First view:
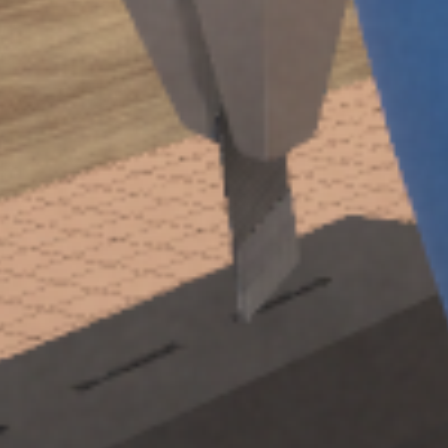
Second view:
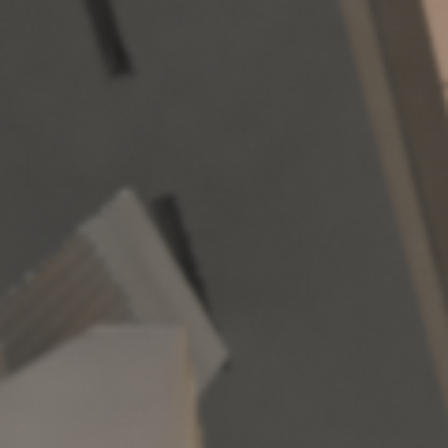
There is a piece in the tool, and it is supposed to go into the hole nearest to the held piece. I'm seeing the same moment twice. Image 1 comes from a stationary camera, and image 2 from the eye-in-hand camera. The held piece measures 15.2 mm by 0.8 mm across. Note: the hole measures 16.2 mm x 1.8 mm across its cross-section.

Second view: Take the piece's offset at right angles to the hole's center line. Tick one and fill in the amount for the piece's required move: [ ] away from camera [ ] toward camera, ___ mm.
Away from camera, 1.8 mm

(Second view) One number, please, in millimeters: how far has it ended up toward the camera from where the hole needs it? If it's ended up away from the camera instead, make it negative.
+1.8 mm

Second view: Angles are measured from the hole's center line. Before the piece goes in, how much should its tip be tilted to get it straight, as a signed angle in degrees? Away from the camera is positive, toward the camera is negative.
-5.0°

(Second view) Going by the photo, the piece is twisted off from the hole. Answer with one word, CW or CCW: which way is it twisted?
CCW

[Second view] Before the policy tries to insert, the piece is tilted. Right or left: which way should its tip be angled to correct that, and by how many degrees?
Left, 11.6 degrees

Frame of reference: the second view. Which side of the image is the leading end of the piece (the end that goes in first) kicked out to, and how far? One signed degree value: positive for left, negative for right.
-11.6°

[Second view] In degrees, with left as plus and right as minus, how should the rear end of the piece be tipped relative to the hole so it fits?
-11.6°

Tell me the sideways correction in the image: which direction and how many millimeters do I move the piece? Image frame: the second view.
Right, 1.4 mm

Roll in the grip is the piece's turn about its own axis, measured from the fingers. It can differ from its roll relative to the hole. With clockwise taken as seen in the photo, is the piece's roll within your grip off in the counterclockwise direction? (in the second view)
Yes

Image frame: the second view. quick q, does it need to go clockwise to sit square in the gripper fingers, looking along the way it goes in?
yes

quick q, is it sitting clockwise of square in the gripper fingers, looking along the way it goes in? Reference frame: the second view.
no
